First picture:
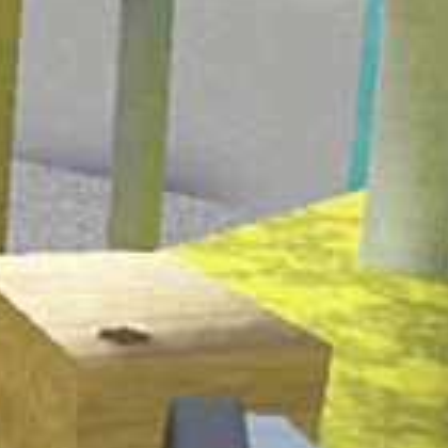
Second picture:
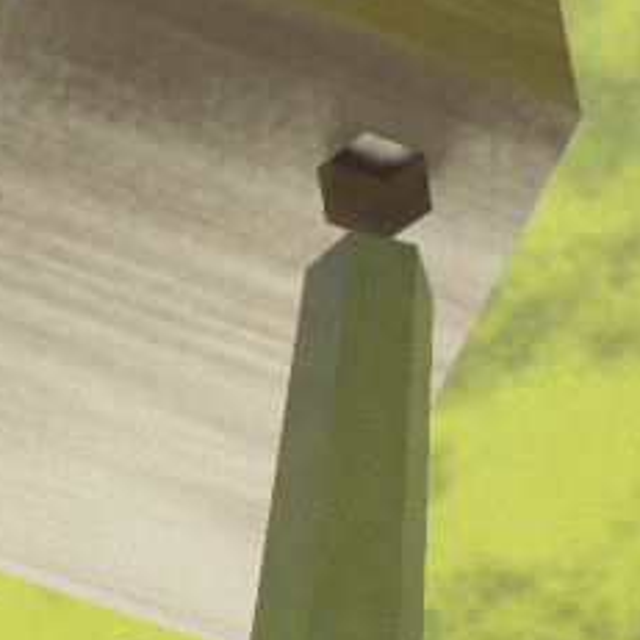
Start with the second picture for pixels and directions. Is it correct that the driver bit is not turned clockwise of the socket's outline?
Yes

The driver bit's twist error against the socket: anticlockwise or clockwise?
The twist error is anticlockwise.

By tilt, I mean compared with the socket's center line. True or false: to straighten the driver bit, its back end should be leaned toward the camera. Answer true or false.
true

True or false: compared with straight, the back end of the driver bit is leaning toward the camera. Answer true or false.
false

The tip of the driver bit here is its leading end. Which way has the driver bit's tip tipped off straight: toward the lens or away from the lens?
Toward the lens, by 3°.
